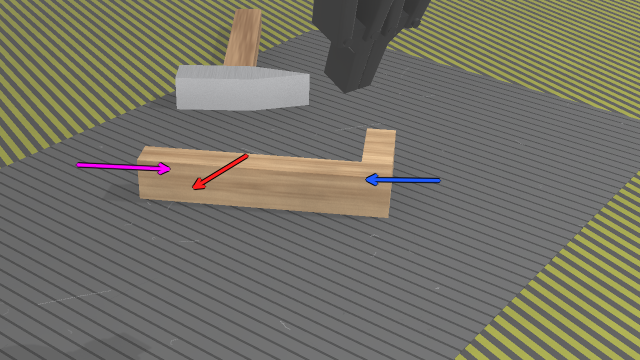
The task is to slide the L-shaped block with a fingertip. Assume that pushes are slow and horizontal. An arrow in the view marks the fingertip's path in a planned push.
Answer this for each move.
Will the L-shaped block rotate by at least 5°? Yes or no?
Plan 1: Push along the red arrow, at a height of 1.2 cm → Yes
